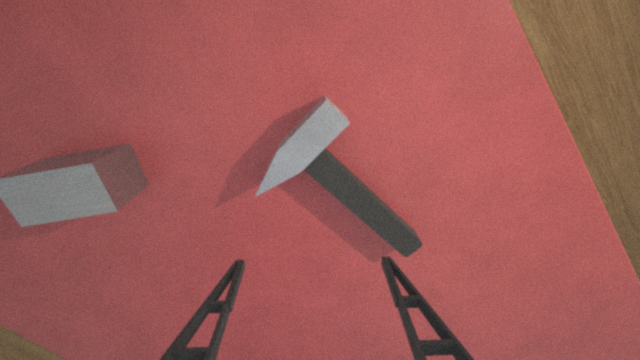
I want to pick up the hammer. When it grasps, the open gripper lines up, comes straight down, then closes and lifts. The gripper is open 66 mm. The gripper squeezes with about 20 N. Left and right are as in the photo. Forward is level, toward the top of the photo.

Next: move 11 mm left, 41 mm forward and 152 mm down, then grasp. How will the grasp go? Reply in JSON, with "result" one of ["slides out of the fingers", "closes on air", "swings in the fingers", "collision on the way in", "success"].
{"result": "collision on the way in"}

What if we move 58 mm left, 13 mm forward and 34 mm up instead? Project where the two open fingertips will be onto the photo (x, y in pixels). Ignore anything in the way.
[55, 302] and [245, 297]

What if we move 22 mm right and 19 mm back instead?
[291, 292] and [419, 289]

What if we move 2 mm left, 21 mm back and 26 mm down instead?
[255, 261] and [365, 258]

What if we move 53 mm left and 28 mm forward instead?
[115, 215] and [267, 212]

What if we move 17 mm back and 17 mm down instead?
[254, 267] and [371, 264]

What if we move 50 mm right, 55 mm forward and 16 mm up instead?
[359, 168] and [541, 165]

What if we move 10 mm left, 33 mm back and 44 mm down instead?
[248, 257] and [347, 255]

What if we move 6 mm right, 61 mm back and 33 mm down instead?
[273, 301] and [370, 298]
